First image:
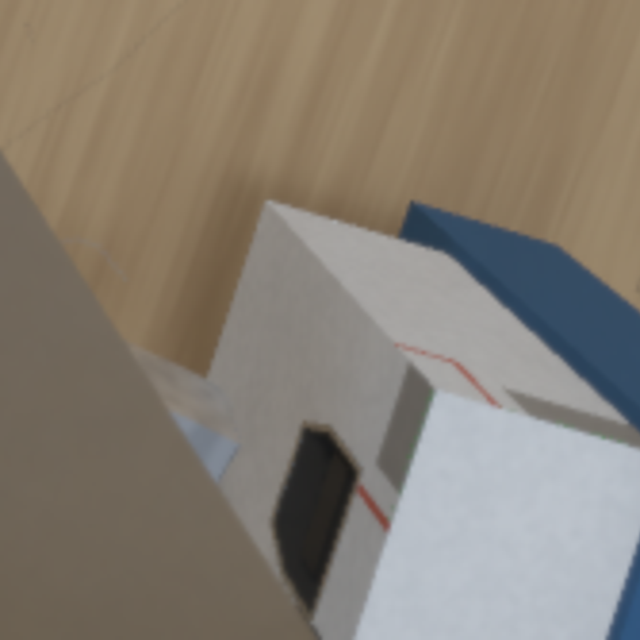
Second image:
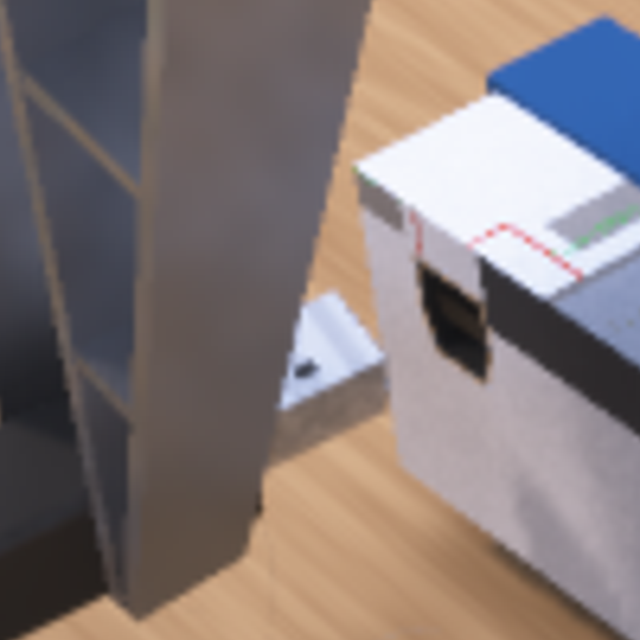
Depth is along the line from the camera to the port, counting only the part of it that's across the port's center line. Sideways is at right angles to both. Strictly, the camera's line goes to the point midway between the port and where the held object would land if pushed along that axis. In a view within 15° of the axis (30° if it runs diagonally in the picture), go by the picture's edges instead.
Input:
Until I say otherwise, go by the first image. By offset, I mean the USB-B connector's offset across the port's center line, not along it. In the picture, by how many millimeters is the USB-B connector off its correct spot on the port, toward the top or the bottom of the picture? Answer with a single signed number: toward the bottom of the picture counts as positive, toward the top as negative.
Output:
-1 mm

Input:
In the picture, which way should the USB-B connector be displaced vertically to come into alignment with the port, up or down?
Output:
Down

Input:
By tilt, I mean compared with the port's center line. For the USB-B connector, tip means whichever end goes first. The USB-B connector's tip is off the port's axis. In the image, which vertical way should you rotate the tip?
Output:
Up

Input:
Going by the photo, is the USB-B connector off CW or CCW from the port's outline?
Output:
It's off 12° CW.

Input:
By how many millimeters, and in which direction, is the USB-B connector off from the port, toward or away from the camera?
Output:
1 mm toward the camera

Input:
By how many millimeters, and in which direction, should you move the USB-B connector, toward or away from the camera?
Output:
1 mm away from the camera
